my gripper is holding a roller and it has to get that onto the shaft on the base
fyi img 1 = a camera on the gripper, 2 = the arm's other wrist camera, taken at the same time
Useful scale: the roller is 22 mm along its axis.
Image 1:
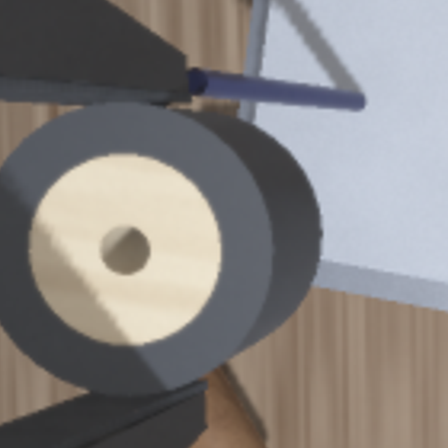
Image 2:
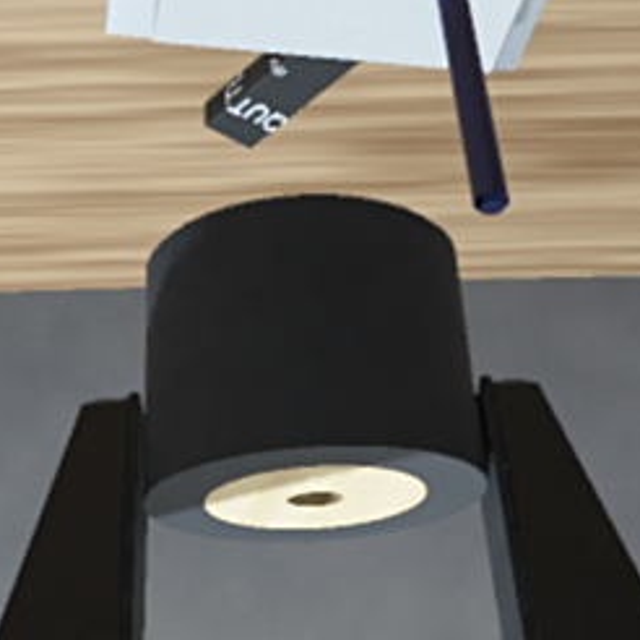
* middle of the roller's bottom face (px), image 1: (202, 233)
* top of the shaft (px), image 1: (191, 81)
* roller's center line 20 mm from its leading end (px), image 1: (133, 248)
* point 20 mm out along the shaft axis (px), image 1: (89, 69)
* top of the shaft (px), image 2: (492, 208)
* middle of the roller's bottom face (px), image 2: (300, 260)
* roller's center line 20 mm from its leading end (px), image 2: (314, 476)
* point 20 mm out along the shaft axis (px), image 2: (528, 400)
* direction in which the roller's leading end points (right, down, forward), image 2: [-0.05, -0.82, 0.57]
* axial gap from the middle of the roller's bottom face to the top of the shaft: 3.4 mm
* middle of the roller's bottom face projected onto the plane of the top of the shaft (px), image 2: (298, 231)
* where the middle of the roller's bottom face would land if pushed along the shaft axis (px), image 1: (216, 231)
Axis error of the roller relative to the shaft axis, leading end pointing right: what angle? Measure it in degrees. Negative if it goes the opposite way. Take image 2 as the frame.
1
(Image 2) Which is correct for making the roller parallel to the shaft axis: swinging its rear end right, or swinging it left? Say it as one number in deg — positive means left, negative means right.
-1
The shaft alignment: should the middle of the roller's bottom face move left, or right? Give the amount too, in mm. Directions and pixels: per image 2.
right, 18.6 mm
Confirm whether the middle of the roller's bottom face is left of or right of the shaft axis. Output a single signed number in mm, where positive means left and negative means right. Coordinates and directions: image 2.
18.6
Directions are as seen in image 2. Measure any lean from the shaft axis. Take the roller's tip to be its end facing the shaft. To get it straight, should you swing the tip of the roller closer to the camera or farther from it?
farther
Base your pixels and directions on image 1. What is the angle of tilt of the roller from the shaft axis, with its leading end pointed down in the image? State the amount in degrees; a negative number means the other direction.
0
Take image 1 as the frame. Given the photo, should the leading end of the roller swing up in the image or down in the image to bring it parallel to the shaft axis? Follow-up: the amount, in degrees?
0°
